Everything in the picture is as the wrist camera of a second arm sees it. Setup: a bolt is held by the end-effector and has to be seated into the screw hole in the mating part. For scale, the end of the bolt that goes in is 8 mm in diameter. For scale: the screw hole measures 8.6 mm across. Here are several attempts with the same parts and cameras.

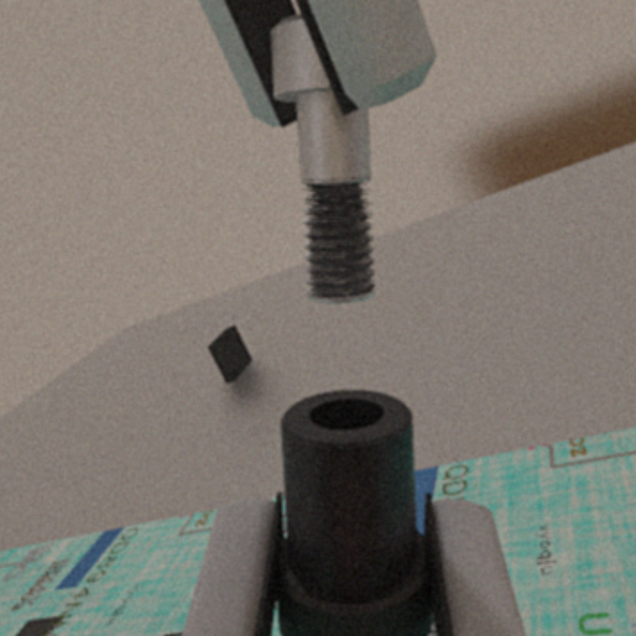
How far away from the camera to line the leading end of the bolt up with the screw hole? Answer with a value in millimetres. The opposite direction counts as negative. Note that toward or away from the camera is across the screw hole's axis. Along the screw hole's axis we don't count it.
0.0
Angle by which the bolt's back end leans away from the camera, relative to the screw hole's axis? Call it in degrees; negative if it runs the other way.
0
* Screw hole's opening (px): [346, 413]
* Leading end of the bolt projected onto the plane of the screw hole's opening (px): [346, 413]
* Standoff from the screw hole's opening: 13.5 mm

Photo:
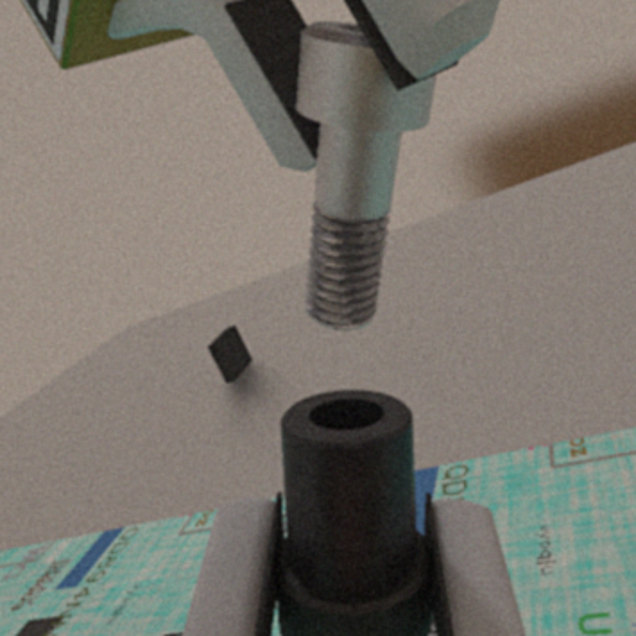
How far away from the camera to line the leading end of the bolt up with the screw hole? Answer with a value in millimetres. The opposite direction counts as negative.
1.3
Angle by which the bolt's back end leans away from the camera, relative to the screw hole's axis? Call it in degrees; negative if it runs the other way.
-19
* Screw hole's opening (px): [346, 413]
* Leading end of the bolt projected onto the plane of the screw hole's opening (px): [344, 418]
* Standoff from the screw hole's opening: 12.1 mm

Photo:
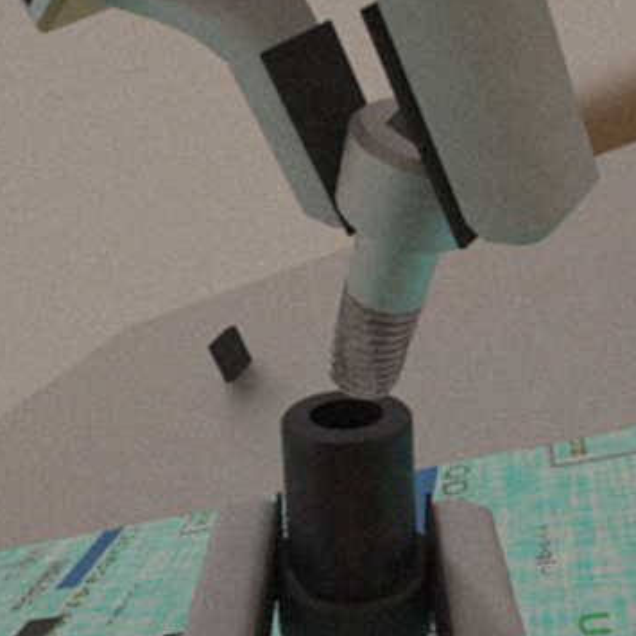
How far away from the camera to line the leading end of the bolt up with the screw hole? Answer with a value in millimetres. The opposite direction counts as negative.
2.6
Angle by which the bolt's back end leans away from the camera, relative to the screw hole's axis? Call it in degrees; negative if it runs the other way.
-32
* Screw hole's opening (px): [346, 413]
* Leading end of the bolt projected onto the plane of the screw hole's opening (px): [364, 422]
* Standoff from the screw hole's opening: 5.8 mm

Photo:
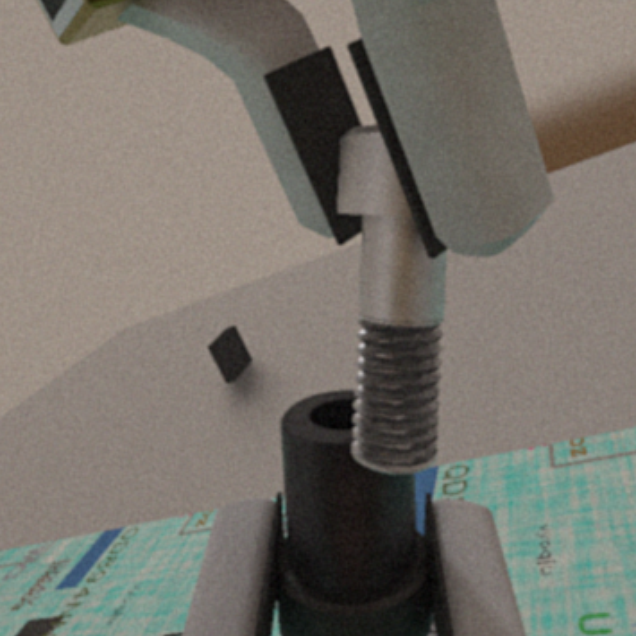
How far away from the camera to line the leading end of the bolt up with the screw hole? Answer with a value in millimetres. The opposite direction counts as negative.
12.4
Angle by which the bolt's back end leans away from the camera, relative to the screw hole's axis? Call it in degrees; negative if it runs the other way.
4
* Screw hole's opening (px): [346, 413]
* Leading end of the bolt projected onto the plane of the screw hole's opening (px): [394, 468]
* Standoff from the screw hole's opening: 1.2 mm

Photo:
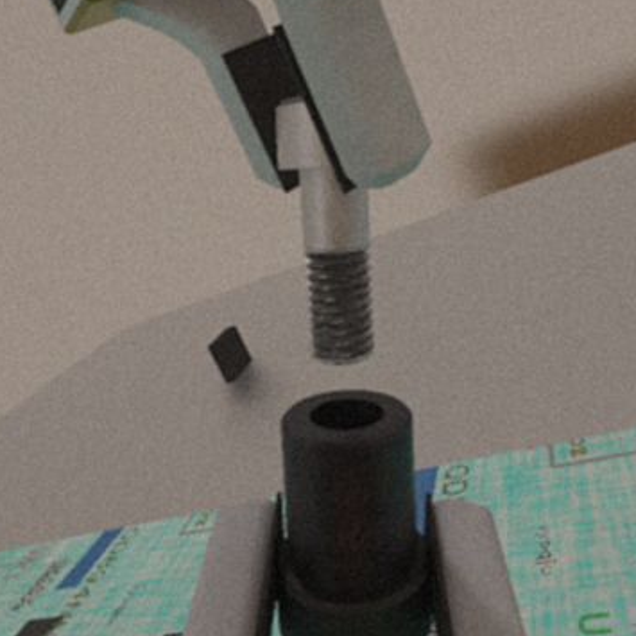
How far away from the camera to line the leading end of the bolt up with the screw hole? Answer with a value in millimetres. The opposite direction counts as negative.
-2.9
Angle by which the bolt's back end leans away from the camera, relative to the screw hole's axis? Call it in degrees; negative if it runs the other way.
0
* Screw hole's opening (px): [346, 413]
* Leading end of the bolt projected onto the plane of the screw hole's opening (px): [344, 403]
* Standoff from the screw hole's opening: 5.9 mm

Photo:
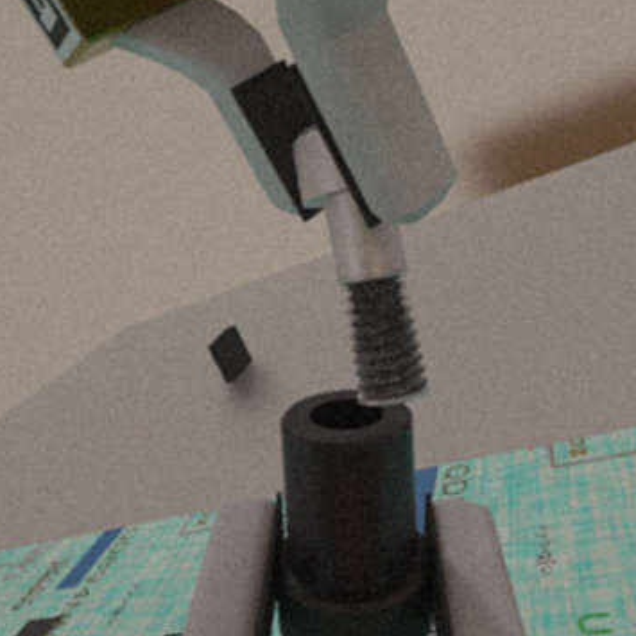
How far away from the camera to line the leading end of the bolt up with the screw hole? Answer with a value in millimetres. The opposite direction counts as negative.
3.6
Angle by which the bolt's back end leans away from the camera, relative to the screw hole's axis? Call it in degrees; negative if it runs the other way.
11
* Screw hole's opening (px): [346, 413]
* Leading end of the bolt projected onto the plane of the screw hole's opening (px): [395, 426]
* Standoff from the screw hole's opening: 3.2 mm

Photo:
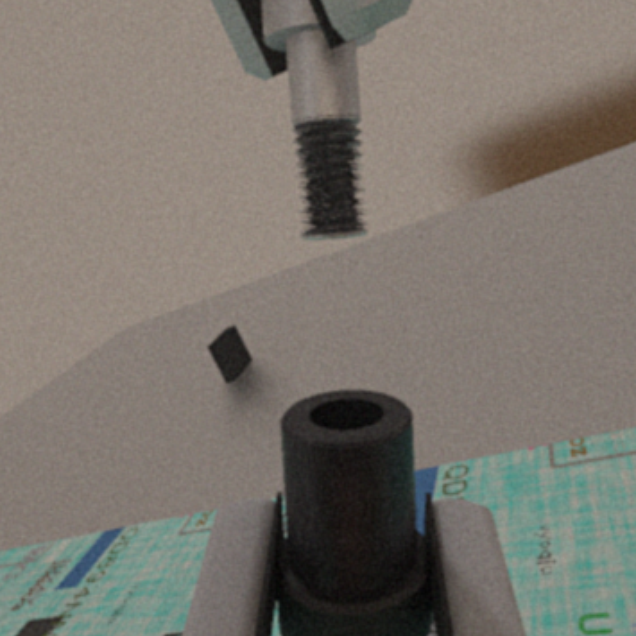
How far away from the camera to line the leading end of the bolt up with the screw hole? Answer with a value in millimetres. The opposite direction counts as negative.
-1.4
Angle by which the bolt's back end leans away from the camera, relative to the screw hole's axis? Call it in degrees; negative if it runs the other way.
2
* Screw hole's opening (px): [346, 413]
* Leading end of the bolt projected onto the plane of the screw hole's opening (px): [342, 408]
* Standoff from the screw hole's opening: 20.0 mm

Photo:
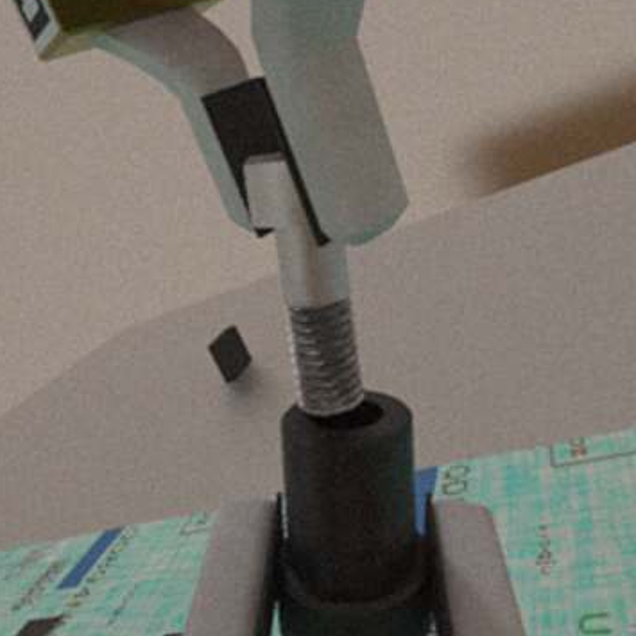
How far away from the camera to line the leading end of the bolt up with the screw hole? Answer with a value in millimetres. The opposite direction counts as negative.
-2.7
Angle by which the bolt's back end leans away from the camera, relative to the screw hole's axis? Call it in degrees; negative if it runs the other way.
-3
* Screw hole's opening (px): [346, 413]
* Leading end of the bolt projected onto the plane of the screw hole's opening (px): [331, 404]
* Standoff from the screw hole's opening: 0.5 mm
